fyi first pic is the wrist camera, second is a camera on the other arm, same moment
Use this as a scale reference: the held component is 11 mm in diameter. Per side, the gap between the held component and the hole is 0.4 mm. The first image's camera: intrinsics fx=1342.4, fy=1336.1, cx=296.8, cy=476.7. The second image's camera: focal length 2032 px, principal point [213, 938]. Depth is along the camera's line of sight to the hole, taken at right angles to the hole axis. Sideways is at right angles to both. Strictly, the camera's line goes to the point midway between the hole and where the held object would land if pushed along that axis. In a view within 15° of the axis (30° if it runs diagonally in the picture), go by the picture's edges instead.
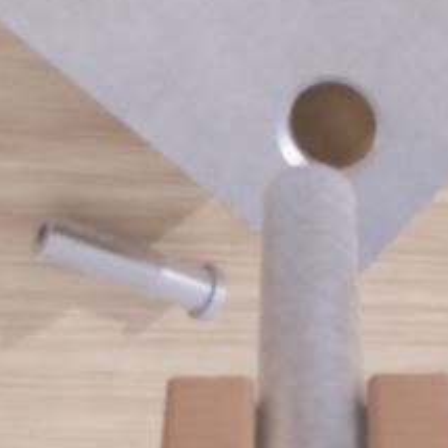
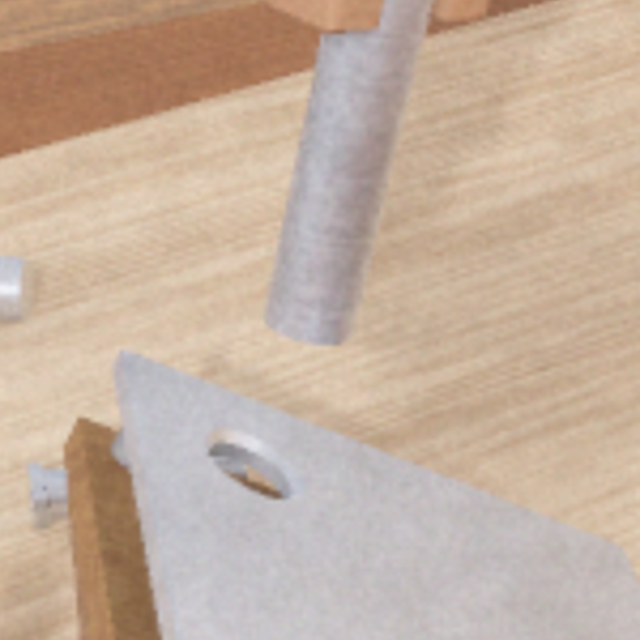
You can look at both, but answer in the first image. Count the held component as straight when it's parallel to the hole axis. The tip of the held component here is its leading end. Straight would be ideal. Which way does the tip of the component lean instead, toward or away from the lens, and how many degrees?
Toward the lens, 9°

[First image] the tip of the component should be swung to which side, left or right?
right

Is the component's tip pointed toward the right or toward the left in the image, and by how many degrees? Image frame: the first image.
Toward the left, 13°

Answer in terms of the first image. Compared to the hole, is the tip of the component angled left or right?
Left.

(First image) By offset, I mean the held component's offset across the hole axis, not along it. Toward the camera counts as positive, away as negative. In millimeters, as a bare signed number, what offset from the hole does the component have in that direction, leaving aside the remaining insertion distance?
-3

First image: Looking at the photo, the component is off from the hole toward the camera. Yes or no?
No
